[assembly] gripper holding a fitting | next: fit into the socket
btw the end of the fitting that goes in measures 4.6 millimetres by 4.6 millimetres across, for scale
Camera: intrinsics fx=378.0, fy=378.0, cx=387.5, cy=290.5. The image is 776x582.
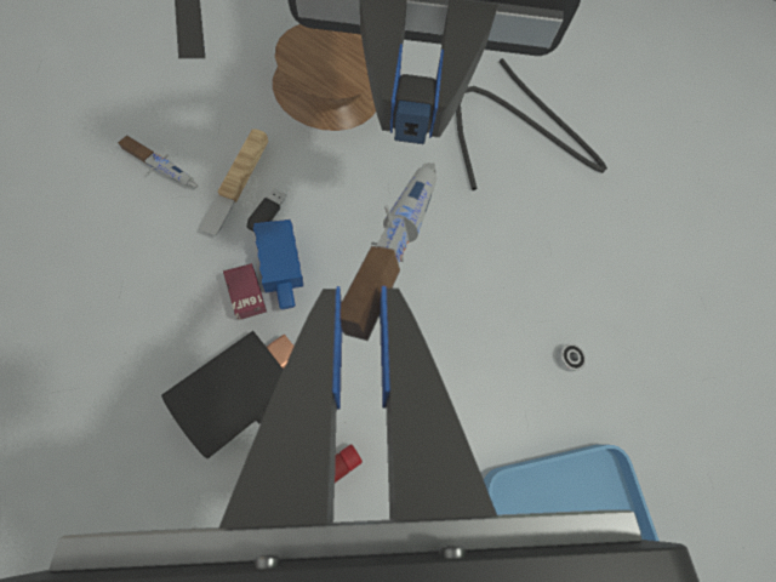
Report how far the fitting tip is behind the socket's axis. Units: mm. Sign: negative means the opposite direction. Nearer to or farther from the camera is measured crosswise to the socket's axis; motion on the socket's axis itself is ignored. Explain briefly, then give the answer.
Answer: Leading end at (431, 165), socket at (411, 129)
Gap along the axis ≈ 15.8 mm
Pushed straight in, it lands at (434, 137)
Its miss has a component of 6.2 px away from the viewer
Scale that way ≈ 2.25 px/mm
Offset = 6.2 / 2.25 = 2.8 mm
Answer: 2.8
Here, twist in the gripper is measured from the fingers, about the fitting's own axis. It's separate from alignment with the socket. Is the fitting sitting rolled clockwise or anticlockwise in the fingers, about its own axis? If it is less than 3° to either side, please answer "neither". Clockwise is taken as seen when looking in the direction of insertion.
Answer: Anticlockwise
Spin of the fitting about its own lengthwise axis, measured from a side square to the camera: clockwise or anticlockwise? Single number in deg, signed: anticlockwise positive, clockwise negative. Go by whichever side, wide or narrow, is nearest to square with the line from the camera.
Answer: 29
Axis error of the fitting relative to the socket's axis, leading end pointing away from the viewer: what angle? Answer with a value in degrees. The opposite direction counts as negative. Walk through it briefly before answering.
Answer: If it were straight, the fitting would be seen about 41° from end-on
It's seen about 41° from end-on
Its tail end leans 41 - 41 = 0°
Answer: 0
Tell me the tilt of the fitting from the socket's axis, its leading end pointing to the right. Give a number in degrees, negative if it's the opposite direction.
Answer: 15
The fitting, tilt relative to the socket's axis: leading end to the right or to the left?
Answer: Right
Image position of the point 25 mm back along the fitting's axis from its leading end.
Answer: (408, 212)
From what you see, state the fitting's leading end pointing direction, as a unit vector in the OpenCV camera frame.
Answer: [0.37, -0.79, 0.49]
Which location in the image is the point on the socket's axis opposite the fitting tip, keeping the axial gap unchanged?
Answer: (407, 157)
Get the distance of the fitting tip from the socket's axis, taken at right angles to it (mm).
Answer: 9.7
